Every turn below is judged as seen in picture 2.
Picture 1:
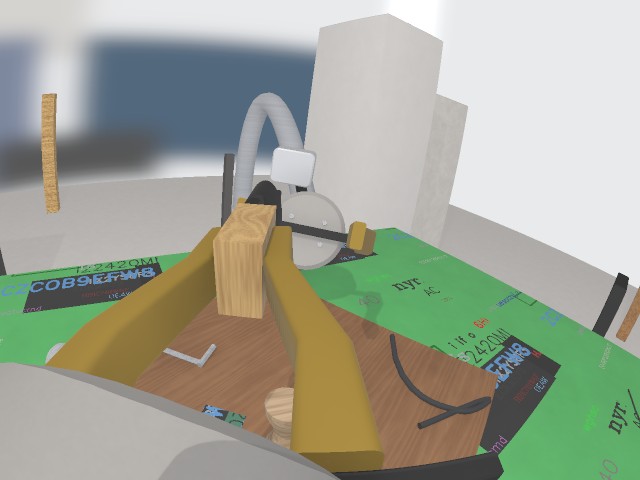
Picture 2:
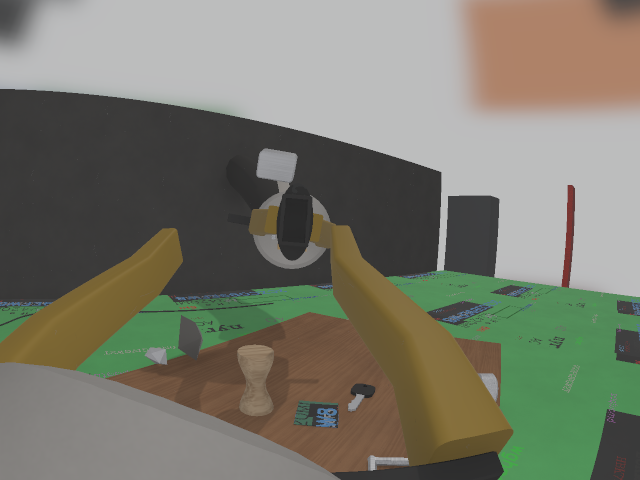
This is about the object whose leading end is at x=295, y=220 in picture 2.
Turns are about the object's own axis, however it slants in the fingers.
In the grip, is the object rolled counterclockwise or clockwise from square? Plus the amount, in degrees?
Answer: counterclockwise, 6 degrees

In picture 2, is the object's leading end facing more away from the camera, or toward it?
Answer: toward

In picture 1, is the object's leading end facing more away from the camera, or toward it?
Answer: away
